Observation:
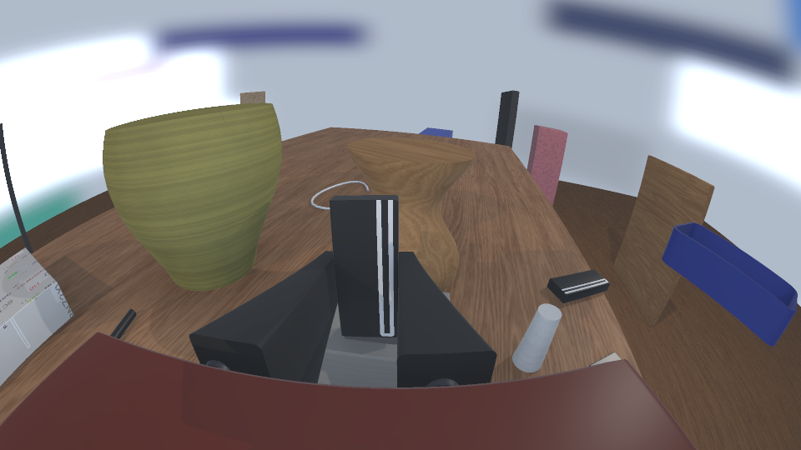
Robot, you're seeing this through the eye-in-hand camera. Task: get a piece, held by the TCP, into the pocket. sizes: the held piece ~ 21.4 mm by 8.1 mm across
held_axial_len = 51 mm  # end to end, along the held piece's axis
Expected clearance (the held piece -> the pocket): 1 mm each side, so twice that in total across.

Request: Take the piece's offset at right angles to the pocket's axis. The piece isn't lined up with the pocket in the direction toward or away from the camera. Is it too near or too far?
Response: Too near

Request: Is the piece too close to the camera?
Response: Yes.

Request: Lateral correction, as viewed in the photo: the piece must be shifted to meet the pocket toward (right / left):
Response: Right

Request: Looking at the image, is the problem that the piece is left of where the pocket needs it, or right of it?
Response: It's left of it.

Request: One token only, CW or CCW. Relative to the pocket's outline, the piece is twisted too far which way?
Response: CCW

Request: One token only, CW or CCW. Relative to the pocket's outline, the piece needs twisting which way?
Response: CW

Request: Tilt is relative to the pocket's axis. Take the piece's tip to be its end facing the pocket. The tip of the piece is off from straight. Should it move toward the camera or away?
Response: away

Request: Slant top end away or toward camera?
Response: toward

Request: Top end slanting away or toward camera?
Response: away

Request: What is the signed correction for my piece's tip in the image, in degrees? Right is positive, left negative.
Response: -3°

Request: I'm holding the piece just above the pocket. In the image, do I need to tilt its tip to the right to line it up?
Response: No

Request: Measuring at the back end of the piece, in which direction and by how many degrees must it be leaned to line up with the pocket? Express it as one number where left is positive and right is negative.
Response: -3°
